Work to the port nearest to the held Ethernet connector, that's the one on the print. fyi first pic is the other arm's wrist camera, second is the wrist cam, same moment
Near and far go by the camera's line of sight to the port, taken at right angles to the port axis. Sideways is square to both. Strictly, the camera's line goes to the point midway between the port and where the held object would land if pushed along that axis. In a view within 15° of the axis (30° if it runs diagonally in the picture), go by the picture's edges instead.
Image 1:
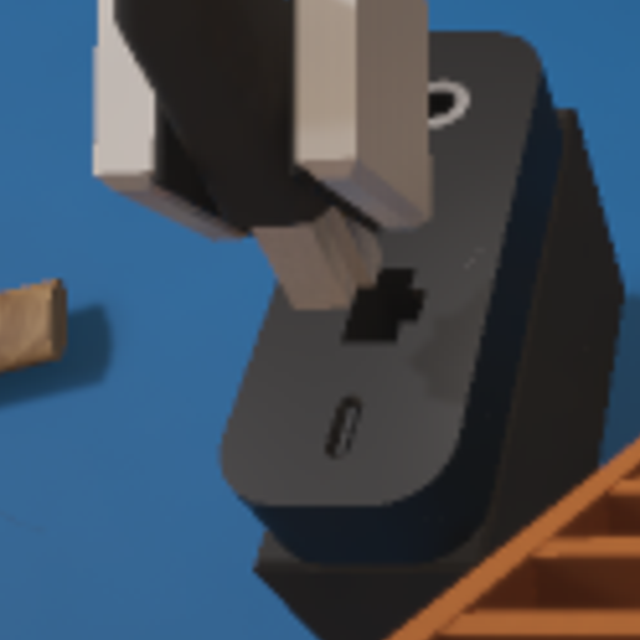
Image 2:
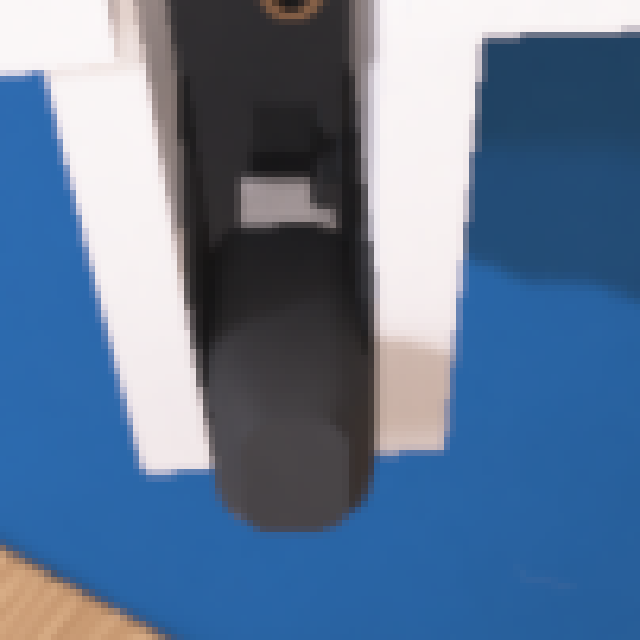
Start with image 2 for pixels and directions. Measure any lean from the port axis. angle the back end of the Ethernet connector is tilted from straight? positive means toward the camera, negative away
+5°
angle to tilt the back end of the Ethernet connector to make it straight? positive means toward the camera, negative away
-5°
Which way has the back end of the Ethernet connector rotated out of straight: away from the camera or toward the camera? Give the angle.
Toward the camera, 5°
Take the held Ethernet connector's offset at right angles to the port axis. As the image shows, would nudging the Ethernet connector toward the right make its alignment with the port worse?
No
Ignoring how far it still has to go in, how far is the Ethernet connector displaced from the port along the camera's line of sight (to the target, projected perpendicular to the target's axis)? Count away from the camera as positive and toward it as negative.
+3.1 mm
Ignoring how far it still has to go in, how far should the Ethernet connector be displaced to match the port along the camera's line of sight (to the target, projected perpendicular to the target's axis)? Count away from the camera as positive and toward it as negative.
-3.1 mm
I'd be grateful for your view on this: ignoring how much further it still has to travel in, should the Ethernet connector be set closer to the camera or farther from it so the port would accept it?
closer
